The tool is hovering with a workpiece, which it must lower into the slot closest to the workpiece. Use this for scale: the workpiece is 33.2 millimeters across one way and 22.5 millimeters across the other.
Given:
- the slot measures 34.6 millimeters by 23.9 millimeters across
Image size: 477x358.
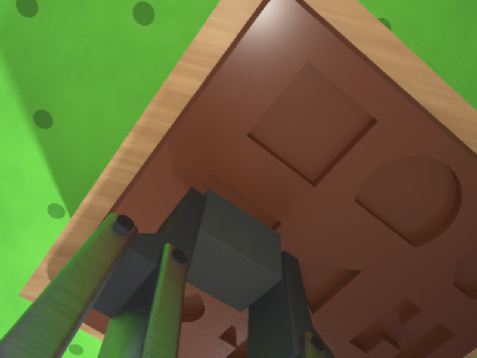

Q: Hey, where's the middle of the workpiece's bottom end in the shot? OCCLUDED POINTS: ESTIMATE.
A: (228, 230)
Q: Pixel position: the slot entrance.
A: (229, 220)
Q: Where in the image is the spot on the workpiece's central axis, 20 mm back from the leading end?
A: (222, 268)
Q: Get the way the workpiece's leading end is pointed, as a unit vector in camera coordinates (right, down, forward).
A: [0.07, -0.54, 0.84]
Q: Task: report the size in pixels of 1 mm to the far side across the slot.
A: 2.2
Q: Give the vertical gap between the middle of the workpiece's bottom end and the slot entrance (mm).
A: 8.4 mm
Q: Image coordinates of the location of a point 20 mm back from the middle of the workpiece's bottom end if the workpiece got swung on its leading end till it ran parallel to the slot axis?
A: (224, 261)
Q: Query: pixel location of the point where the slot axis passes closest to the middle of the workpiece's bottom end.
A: (228, 231)
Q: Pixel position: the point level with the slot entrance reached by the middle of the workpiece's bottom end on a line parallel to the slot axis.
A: (229, 218)
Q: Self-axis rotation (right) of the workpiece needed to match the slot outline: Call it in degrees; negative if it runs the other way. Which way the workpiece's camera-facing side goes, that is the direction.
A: 0
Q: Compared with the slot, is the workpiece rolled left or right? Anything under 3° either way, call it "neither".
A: neither
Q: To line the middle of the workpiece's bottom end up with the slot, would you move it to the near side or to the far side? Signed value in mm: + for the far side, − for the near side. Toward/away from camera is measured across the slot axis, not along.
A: 0.5
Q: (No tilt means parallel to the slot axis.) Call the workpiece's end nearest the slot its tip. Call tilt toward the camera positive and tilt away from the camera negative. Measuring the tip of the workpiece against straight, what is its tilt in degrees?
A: +9°
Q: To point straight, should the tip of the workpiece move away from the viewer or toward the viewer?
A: away
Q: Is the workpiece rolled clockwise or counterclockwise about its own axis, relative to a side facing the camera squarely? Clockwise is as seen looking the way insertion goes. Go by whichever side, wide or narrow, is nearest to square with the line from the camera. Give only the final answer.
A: Clockwise
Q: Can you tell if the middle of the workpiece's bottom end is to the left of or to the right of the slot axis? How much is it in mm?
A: Left, 0.1 mm
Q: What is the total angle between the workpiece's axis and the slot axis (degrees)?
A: 9°
